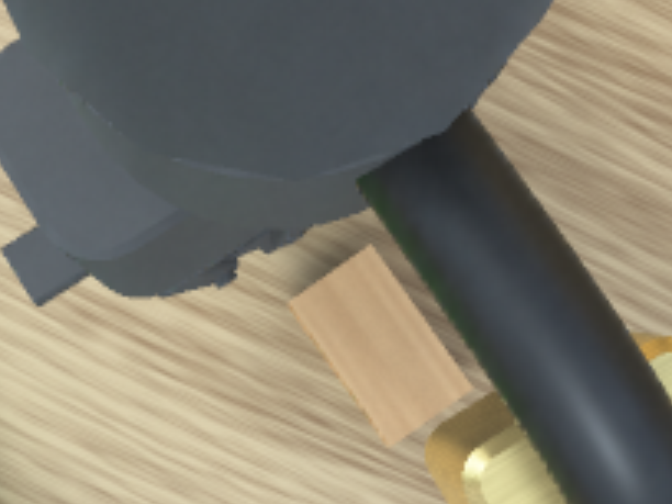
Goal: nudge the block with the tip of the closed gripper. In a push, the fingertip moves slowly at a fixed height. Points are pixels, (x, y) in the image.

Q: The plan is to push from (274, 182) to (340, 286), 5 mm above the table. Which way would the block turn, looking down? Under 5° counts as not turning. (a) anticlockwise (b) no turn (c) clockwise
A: b

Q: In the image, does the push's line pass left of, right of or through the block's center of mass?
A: Through it

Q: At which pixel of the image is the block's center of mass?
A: (378, 346)
